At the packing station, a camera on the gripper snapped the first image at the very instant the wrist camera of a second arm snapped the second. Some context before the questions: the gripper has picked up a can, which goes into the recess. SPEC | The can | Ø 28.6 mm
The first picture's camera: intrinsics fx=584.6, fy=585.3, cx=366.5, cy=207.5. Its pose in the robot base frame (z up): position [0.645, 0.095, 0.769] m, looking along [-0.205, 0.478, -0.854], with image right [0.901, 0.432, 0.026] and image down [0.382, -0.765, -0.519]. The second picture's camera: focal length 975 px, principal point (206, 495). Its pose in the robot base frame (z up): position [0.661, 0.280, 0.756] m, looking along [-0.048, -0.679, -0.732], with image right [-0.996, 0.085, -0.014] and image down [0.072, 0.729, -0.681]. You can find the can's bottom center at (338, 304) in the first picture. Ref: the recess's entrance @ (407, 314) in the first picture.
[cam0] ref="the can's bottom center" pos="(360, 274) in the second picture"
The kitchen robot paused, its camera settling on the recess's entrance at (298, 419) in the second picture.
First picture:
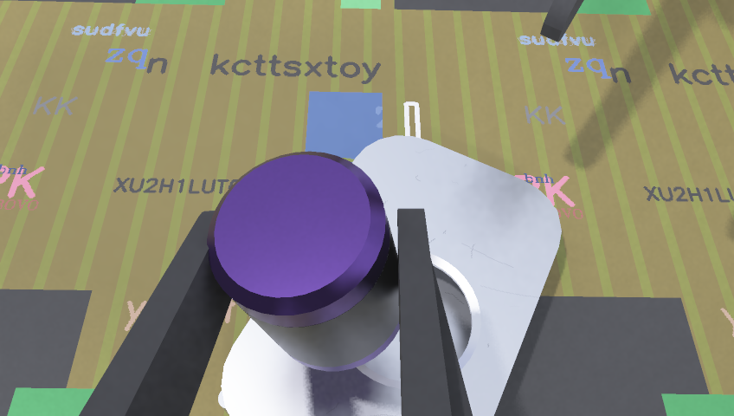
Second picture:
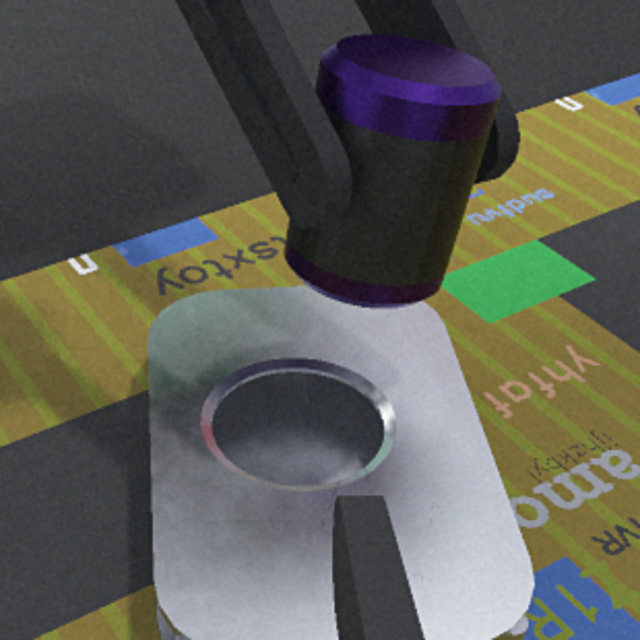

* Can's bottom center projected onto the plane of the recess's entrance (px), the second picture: (348, 371)
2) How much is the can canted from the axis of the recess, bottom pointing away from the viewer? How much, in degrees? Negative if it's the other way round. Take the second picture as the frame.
-8.1
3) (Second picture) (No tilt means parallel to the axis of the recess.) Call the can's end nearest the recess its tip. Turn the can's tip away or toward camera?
away
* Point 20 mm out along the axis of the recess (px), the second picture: (304, 333)
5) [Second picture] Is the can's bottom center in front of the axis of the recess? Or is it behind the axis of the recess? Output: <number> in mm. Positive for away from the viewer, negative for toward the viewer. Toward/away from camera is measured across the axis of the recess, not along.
15.3
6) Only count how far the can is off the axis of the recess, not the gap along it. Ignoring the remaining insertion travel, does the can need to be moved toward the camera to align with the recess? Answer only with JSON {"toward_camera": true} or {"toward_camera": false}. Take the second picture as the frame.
{"toward_camera": true}
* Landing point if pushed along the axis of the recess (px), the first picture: (340, 339)
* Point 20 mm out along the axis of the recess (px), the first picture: (415, 281)
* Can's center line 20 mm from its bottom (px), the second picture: (387, 164)
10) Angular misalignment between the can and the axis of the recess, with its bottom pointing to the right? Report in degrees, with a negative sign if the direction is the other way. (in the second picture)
-7.0
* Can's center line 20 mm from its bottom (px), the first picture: (316, 265)
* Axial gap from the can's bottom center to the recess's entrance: 22.4 mm
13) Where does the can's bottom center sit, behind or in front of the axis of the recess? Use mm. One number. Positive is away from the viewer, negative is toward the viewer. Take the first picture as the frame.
-8.2
